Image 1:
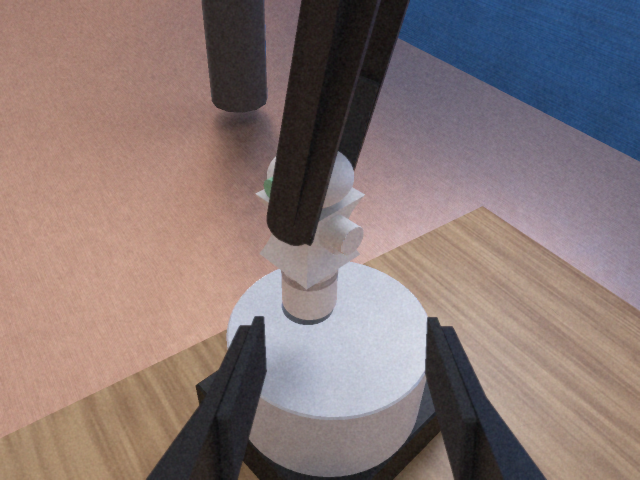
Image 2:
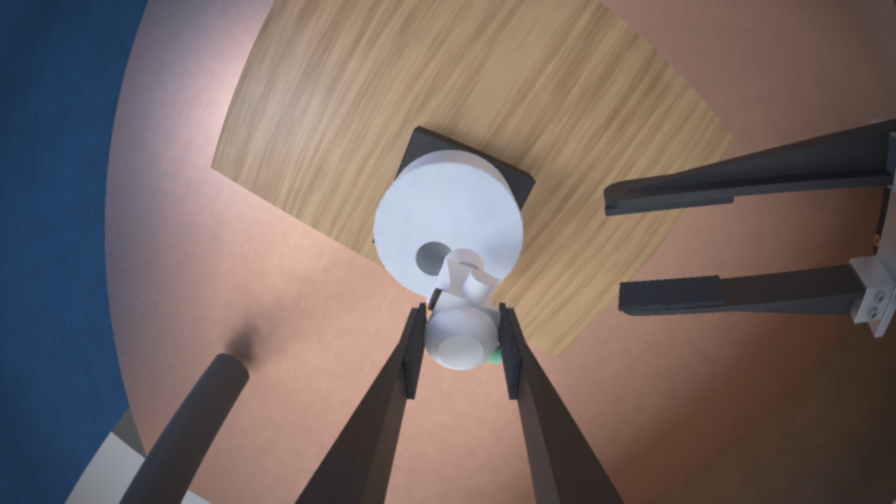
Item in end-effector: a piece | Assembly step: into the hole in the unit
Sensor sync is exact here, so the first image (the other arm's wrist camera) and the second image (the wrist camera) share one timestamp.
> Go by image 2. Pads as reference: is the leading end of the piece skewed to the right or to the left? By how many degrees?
right, 1°
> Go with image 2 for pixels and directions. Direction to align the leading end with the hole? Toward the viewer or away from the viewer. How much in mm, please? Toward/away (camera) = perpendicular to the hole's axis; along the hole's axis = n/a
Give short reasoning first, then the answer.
Image 2: leading end at x=463, y=265, hole at x=434, y=259
Image 1: leading end at x=309, y=300, hole at x=307, y=305
Let g be the gap along the axis, d the offset away from image 2's camera, and s the offset to the right in image 2
s ≈ 14.7 mm
In image 2 it looks 0.8 mm out along the axis: 0.46 g + 0.88 d - 0.08 s = 0.8
In image 1 it looks 1.6 mm out along the axis: 0.68 g + 0.35 d - 0.64 s = 1.6
Solving: g = 20.6 mm, d = -8.5 mm
So: away, 8.5 mm
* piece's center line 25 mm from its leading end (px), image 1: x=309, y=247
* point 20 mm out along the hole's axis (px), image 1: x=308, y=269
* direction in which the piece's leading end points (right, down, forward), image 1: [-0.02, 0.77, 0.64]
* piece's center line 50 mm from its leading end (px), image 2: x=461, y=333
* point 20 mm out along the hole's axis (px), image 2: x=431, y=277
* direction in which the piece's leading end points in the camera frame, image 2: [0.05, -0.46, 0.89]
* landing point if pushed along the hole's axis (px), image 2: x=463, y=247
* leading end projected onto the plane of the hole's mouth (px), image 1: x=308, y=337
